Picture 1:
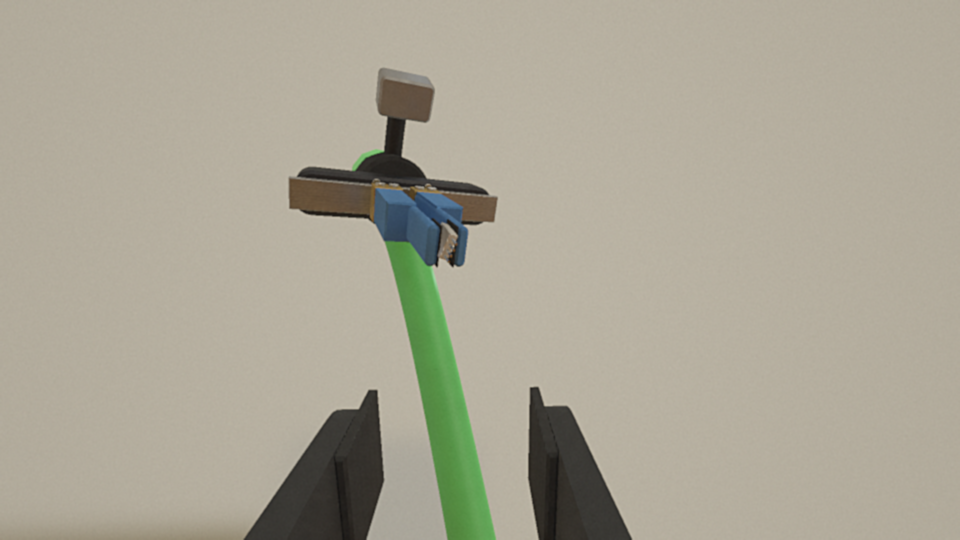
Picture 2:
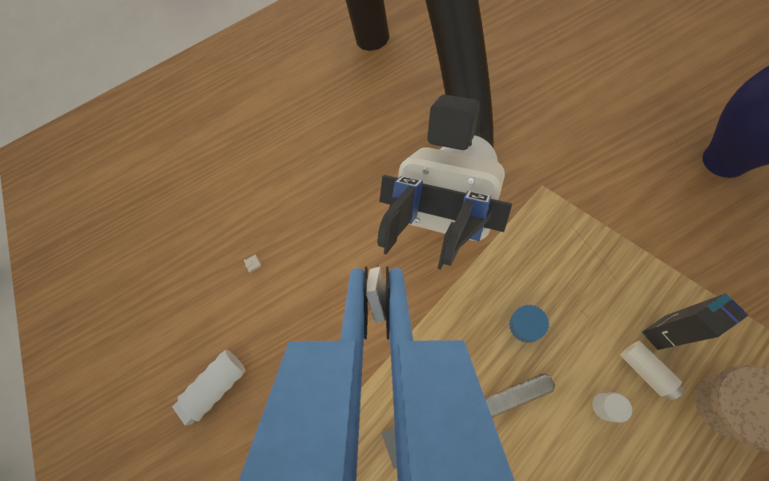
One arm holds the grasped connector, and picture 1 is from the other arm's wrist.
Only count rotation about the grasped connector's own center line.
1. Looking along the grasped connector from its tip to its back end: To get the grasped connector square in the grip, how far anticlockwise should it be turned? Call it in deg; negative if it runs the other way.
+16

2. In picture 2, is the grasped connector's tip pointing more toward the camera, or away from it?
away

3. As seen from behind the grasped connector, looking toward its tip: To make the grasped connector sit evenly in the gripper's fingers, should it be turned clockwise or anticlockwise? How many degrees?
16 deg clockwise

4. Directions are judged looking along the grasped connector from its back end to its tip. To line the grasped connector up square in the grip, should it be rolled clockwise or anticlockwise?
clockwise
